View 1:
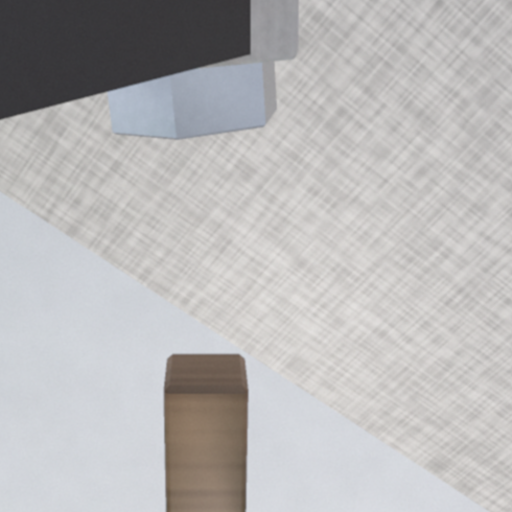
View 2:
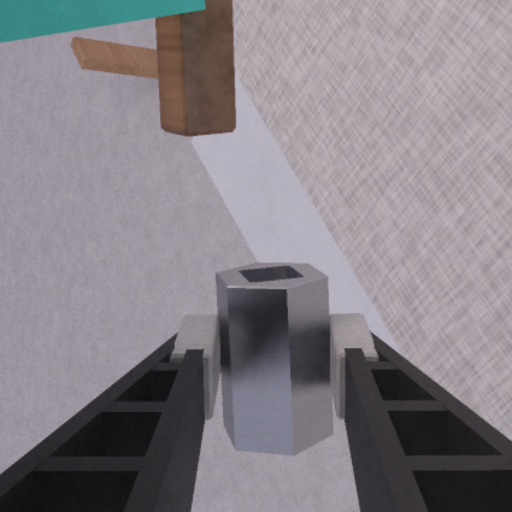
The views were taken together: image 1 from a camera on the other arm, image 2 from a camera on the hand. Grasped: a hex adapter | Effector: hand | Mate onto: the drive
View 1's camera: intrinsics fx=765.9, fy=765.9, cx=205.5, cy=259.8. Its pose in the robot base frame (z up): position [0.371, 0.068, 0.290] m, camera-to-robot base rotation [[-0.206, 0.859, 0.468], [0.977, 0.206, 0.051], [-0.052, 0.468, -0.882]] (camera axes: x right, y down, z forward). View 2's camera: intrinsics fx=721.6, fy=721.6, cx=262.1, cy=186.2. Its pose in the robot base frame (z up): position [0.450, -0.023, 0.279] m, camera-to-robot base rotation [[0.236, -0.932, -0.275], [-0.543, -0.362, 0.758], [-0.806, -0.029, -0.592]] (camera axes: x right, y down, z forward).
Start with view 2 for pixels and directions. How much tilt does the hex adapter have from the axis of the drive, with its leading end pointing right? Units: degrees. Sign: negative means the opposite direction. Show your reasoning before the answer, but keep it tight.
Leading end at (270, 273)
20 mm back along its center line: (275, 381)
If it were straight, that would be at (272, 377)
The difference has a component of 2.1 px right
At about 5.44 px/mm, that's 2.1 / 5.44 = 0.4 mm
Its back end leans asin(0.4 / 20) = 1° that way, so its leading end points left
Answer: -1
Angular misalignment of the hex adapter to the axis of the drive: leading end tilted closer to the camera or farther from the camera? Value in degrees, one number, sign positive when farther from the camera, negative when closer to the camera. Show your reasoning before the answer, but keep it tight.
Leading end at (270, 273)
20 mm back along its center line: (275, 381)
If it were straight, that would be at (272, 377)
The difference has a component of 4.5 px closer to the camera
At about 2.55 px/mm, that's 4.5 / 2.55 = 1.8 mm
Its back end leans asin(1.8 / 20) = 5° that way, so its leading end points farther from the camera
Answer: 5
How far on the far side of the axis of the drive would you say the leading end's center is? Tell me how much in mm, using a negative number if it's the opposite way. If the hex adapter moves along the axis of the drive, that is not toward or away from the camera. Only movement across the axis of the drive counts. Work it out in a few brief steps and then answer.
View 2: leading end at (270, 273), drive at (198, 132)
View 1: leading end at (197, 122), drive at (205, 368)
Let g be the gap along the axis, d the offset away from view 2's camera, and s the offset to the right in view 2
s ≈ 11.6 mm
In view 2 it looks 25.7 mm out along the axis: 0.99 g - 0.13 d + 0.01 s = 25.7
In view 1 it looks -1.0 mm across the axis (right is positive): 0.87 d - 0.5 s = -1.0
Solving: g = 26.6 mm, d = 5.5 mm
Answer: 5.5
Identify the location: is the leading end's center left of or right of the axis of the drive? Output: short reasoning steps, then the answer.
Leading end at (270, 273), drive at (198, 132)
Gap along the axis ≈ 26.5 mm
Pushed straight on, it lands at (267, 126)
Its miss has a component of 69.1 px right
Scale that way ≈ 5.97 px/mm
Offset = 69.1 / 5.97 = 11.6 mm
Answer: Right
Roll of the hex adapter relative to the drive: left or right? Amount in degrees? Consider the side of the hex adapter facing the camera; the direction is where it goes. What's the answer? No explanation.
Left, 18°
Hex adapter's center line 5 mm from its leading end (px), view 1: (193, 80)
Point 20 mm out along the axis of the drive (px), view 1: (205, 200)
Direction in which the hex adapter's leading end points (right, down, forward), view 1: [0.09, 0.94, 0.34]
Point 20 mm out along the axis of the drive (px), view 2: (203, 249)
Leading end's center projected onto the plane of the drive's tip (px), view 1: (198, 325)
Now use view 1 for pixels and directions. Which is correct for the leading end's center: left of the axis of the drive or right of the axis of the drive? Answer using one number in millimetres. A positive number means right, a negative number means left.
-1.0
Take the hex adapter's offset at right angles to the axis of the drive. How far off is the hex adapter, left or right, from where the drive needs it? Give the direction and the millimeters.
1.0 mm left
